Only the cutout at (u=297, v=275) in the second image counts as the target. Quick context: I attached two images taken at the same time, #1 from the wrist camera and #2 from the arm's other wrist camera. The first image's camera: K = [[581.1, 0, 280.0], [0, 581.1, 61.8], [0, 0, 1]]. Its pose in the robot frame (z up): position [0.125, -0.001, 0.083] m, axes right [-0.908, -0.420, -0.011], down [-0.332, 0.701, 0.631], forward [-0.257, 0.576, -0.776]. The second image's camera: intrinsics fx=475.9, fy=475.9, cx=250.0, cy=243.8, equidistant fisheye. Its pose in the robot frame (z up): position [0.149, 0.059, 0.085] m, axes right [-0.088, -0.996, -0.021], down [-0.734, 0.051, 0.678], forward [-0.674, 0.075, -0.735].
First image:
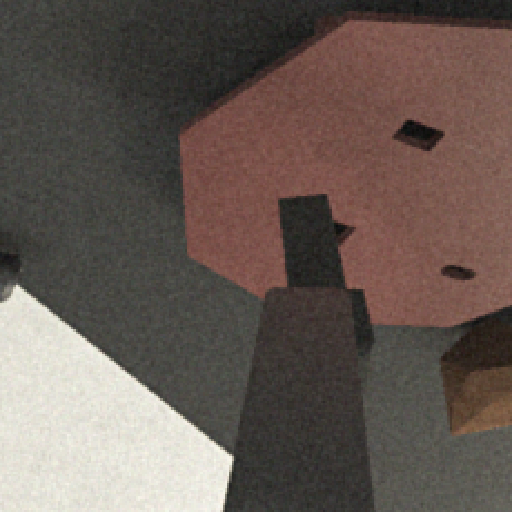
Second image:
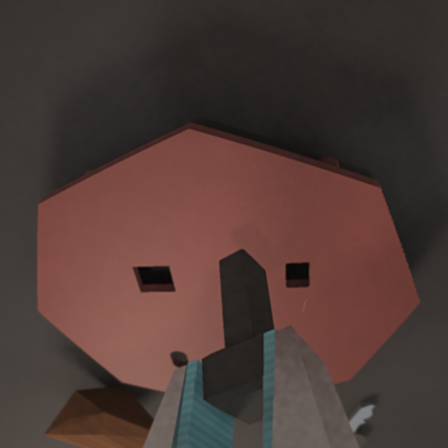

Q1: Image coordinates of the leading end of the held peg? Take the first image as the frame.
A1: [303, 207]

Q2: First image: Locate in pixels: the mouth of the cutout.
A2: [418, 135]

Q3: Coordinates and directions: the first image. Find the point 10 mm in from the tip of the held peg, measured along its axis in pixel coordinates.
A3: [311, 259]

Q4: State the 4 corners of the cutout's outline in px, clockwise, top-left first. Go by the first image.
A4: [408, 118], [447, 133], [428, 152], [390, 138]

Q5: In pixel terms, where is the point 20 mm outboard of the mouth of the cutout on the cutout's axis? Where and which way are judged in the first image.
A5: [441, 232]

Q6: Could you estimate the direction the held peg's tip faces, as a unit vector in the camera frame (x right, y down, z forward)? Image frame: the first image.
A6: [-0.09, -0.57, 0.82]

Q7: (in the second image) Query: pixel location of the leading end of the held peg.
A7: [242, 266]

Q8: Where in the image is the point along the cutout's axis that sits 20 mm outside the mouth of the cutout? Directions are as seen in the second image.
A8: [302, 348]

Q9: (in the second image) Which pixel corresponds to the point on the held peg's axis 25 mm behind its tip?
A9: [256, 393]

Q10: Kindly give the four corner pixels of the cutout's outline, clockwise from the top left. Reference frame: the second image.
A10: [285, 262], [310, 262], [309, 287], [285, 288]

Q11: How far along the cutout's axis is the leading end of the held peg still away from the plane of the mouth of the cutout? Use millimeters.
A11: 14.3 mm

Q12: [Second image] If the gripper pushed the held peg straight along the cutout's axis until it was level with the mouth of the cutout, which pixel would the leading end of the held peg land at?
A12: [245, 215]

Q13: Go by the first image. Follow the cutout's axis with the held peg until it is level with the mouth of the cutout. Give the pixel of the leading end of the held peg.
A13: [302, 141]

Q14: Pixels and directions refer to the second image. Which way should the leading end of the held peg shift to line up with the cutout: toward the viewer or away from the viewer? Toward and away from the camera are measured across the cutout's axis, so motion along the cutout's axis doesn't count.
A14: Away

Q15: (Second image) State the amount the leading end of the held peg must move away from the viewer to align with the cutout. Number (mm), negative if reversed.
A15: 17.6

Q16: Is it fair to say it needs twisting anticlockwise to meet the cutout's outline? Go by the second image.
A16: No

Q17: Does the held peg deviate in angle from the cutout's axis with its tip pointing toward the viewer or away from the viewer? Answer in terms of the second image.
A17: Toward

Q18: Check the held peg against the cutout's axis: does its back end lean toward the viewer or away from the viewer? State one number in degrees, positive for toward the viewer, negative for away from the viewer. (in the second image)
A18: -3

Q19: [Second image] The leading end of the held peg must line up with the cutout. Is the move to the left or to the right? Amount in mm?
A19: Right, 10.9 mm

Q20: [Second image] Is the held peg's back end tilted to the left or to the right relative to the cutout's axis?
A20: Right

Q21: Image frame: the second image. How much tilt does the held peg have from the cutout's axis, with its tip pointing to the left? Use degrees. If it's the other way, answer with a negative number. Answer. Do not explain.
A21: 6
